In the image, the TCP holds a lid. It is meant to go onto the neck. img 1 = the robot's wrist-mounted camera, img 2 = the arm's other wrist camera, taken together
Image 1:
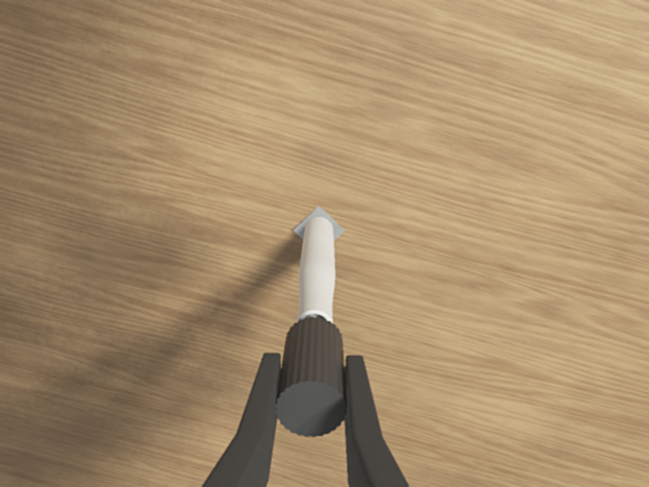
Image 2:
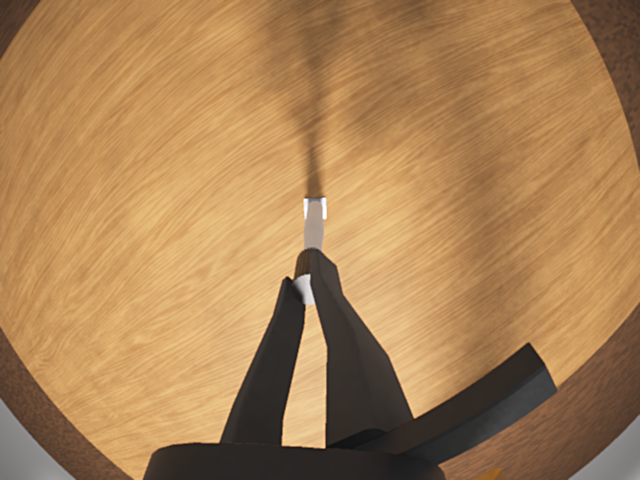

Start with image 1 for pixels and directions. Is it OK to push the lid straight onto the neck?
Yes. It's lined up and straight, so slide it straight on.
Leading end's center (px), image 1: [314, 341]
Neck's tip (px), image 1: [314, 326]
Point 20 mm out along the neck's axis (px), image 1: [312, 364]
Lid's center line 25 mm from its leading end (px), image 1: [311, 398]
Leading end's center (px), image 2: [311, 261]
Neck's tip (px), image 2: [312, 255]
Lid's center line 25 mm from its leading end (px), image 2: [310, 285]
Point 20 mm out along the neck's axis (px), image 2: [311, 272]
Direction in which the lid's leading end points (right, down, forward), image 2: [0.01, -0.39, 0.92]
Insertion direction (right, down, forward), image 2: [0.00, -0.40, 0.92]
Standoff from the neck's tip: 8.4 mm
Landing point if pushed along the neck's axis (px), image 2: [312, 255]
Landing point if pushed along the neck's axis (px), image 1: [314, 326]
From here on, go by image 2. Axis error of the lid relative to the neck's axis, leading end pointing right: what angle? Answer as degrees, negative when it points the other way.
0
